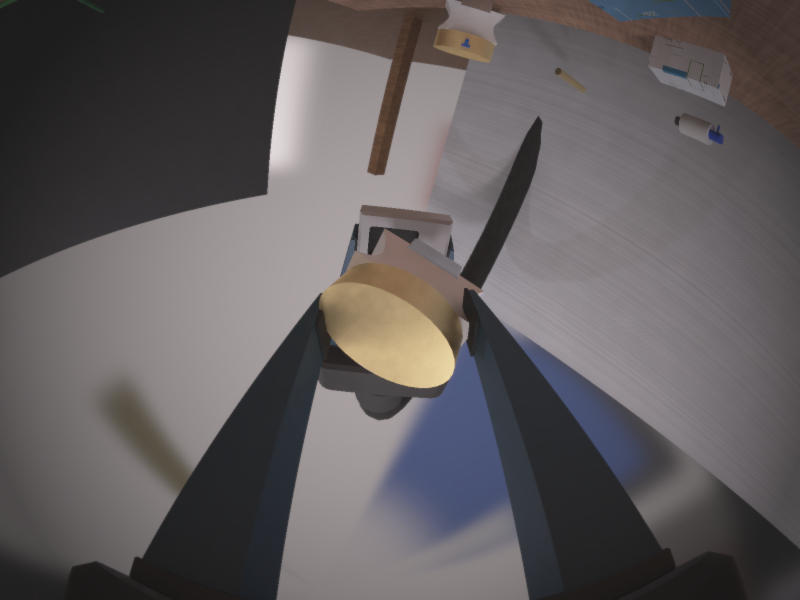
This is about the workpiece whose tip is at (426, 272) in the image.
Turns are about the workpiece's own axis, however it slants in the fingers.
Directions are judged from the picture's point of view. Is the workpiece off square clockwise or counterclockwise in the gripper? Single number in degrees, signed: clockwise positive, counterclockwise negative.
28
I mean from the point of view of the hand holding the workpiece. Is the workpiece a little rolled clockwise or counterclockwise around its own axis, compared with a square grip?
Clockwise
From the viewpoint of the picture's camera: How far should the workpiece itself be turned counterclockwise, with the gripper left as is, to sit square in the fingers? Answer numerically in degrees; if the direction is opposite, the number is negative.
28
